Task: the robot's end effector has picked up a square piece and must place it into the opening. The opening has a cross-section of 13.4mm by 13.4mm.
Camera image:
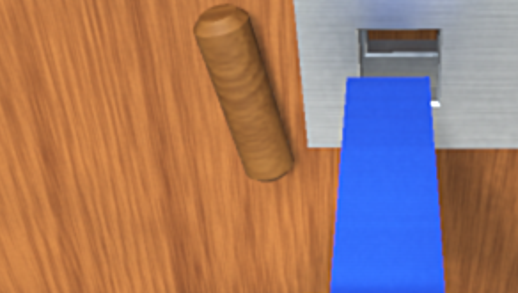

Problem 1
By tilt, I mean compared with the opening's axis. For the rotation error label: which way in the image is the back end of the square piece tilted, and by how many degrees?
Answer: Right, 2°
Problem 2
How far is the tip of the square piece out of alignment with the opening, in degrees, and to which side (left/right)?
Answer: 2 degrees, left
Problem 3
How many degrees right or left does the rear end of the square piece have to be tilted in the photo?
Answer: 2° left.
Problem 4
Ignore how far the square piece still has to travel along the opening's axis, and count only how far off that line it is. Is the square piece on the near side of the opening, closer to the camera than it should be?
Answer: No
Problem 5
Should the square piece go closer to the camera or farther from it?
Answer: Closer
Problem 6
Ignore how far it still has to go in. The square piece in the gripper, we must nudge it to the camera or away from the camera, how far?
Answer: To the camera, 2.3 mm.
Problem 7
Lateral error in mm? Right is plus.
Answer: -1.3 mm
